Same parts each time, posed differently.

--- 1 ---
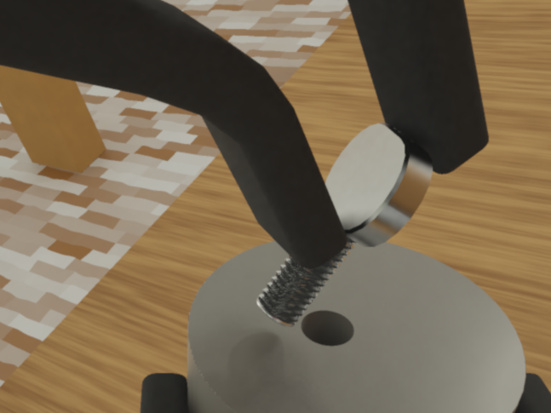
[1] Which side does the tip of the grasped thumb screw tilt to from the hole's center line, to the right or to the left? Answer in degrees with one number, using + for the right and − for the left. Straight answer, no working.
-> -28

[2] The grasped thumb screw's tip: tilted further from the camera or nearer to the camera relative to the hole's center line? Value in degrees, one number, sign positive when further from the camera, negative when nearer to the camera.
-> -21

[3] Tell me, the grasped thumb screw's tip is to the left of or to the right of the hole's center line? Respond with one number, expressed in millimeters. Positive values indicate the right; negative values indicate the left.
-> -5.7
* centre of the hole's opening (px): (327, 327)
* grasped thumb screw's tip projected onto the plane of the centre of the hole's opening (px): (272, 333)
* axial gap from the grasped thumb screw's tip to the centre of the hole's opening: 3.0 mm

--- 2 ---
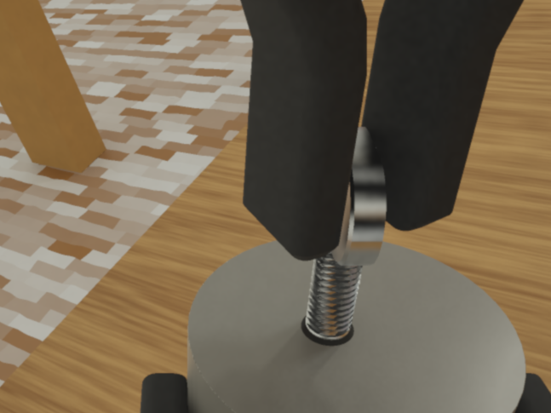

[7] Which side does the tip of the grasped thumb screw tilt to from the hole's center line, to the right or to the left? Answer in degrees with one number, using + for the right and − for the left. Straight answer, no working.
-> 0

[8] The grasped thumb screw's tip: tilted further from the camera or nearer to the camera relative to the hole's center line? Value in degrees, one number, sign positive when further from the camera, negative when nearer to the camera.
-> 0

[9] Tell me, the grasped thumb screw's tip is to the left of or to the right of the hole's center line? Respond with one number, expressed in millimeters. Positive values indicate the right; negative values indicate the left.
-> 0.0
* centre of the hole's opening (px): (327, 327)
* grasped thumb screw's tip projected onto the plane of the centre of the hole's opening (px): (327, 327)
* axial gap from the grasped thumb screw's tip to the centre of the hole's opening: 0.3 mm

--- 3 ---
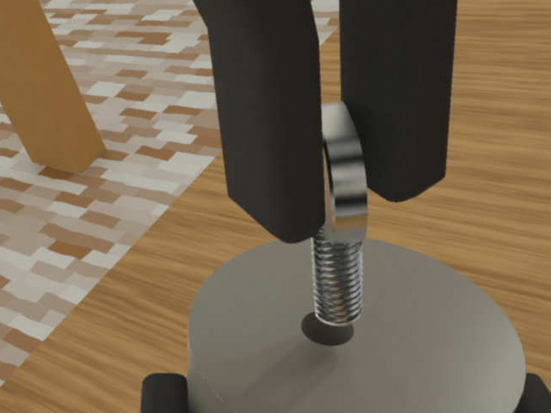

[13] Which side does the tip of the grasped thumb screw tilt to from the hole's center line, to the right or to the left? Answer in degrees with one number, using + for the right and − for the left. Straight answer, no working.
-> 9

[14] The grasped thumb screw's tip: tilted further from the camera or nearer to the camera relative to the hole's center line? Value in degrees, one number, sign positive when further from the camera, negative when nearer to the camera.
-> 0

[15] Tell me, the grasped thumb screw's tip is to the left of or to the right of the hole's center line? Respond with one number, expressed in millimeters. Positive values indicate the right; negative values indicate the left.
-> 0.9
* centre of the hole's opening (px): (327, 327)
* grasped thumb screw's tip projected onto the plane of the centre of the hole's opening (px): (334, 335)
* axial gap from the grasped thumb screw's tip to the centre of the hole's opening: 3.3 mm

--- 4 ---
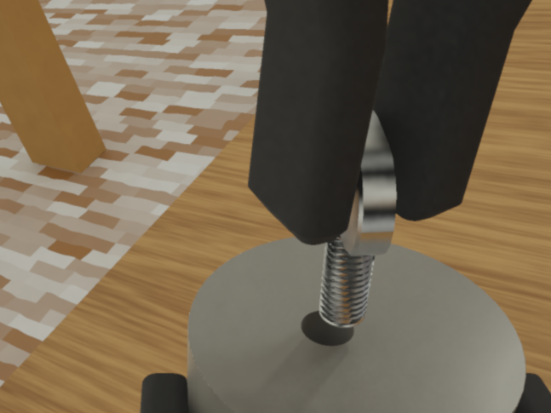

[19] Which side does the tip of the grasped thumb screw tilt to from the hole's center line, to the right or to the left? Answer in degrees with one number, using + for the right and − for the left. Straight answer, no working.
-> 2

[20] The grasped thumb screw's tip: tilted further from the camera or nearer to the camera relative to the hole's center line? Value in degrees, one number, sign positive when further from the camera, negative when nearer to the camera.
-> 3

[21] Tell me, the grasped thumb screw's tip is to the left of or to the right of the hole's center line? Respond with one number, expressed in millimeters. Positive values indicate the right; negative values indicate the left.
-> 1.2
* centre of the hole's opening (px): (327, 327)
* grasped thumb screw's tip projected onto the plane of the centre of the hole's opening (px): (338, 330)
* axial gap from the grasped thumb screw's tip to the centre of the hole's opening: 2.5 mm

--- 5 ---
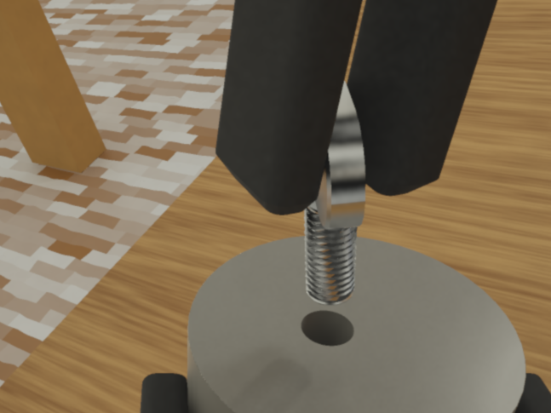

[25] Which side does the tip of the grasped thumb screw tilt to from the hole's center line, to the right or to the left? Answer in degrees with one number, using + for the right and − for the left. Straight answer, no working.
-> 6

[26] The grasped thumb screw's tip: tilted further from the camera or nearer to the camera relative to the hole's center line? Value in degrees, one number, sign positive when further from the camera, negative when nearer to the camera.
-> 5

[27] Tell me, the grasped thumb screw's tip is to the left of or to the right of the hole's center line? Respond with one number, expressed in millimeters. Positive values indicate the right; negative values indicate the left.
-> -0.4
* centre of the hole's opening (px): (327, 327)
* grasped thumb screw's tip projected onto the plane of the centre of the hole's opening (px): (322, 335)
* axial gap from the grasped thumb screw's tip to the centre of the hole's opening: 6.3 mm

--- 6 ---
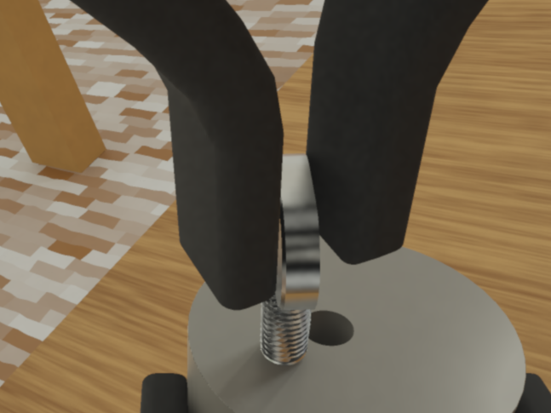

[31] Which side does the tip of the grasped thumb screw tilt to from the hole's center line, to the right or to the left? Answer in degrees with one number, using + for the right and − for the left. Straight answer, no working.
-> 2

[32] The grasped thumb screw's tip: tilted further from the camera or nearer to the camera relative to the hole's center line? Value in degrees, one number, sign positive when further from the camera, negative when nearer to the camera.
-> 8

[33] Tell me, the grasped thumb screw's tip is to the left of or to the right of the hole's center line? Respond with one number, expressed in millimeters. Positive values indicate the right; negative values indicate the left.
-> -4.2
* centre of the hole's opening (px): (327, 327)
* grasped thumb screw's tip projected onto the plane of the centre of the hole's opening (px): (283, 351)
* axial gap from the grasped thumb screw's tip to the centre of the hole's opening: 0.5 mm

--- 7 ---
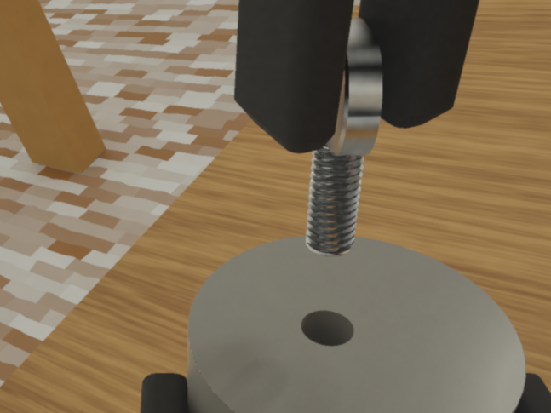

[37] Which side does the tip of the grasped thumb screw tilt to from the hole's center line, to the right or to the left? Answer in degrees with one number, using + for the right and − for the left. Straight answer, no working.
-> 3

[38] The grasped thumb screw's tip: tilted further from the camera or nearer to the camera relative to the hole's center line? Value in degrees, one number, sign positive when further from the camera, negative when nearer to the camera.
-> -5

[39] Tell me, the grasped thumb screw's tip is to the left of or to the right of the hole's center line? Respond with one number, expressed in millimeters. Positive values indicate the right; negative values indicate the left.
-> -1.2
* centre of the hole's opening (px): (327, 327)
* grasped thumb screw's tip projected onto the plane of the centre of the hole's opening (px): (318, 317)
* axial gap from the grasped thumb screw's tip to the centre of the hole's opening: 9.9 mm

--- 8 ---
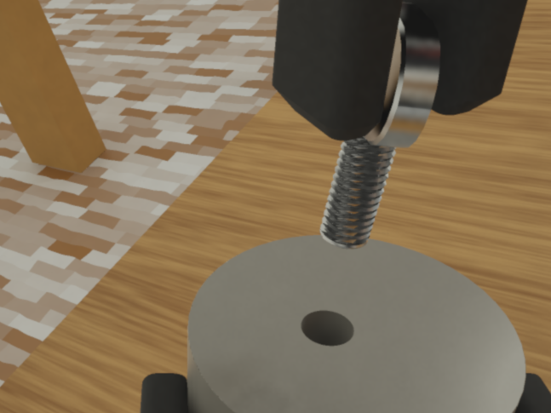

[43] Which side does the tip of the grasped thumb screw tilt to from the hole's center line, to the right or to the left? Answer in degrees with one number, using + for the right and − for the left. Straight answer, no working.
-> -5

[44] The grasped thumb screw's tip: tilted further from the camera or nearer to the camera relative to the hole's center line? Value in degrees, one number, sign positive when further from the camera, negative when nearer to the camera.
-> -5

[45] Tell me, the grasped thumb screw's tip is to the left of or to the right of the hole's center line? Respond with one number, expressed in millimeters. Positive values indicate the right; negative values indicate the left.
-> 0.1
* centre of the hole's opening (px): (327, 327)
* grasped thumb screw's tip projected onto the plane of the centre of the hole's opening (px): (328, 326)
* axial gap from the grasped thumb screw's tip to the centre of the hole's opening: 12.1 mm
